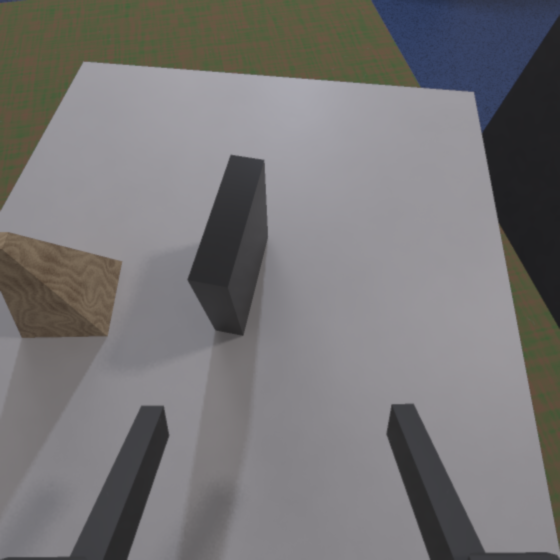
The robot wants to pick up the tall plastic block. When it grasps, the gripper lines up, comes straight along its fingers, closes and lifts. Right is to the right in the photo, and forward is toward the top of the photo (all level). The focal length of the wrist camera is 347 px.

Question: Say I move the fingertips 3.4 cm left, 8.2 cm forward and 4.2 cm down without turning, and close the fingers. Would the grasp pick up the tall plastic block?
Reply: Yes.

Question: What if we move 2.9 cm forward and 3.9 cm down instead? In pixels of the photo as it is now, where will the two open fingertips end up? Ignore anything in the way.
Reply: (201, 355) and (355, 354)

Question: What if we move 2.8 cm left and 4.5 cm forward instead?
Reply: (110, 289) and (298, 288)

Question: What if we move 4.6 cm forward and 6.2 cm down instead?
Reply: (212, 333) and (343, 332)

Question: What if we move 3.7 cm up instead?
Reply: (120, 408) and (433, 406)

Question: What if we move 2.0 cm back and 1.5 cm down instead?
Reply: (172, 485) and (382, 483)

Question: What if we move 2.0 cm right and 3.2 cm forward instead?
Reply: (234, 322) and (429, 321)

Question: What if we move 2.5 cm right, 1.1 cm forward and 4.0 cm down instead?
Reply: (254, 396) and (415, 395)

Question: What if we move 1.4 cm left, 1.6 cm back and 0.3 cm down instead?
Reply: (117, 475) and (346, 473)
